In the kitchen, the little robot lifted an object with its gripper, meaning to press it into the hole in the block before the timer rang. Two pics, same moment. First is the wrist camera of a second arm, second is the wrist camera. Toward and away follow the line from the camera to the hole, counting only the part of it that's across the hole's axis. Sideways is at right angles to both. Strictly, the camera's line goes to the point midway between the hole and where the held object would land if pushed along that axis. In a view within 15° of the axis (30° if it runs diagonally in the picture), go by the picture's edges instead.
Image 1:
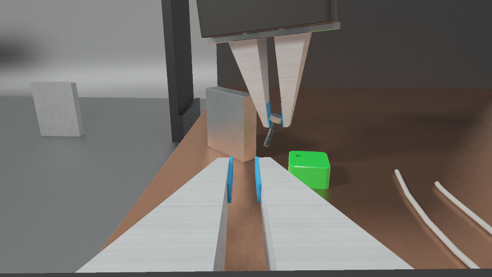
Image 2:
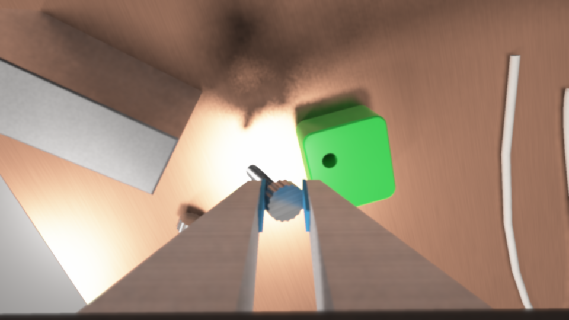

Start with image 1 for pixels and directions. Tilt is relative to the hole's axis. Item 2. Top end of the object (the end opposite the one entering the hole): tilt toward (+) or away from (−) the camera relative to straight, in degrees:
4°
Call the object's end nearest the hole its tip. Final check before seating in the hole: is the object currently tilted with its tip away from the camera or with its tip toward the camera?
It is tilted with its tip 4° away from the camera.
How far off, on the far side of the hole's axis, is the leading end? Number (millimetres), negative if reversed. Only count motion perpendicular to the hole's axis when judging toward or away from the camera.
8.3
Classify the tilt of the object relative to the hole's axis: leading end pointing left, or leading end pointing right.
left
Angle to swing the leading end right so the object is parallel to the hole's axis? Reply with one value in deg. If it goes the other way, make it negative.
18
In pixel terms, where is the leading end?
(266, 145)
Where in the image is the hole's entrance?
(299, 155)
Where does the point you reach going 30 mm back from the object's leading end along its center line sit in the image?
(275, 120)
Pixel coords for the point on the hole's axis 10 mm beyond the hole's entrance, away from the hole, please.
(299, 146)
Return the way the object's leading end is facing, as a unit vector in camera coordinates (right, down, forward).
[-0.29, 0.87, 0.41]
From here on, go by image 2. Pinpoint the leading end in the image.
(251, 170)
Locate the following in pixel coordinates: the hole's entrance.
(329, 160)
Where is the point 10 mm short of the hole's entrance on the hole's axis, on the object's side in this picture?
(335, 168)
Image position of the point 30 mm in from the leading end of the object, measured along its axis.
(281, 197)
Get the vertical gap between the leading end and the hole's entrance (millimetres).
6.9 mm
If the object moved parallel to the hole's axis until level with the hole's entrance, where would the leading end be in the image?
(251, 164)
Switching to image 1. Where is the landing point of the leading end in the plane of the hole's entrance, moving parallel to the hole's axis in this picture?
(265, 151)
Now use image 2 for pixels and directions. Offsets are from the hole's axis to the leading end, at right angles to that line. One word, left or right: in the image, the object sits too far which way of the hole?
left
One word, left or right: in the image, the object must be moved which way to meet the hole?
right
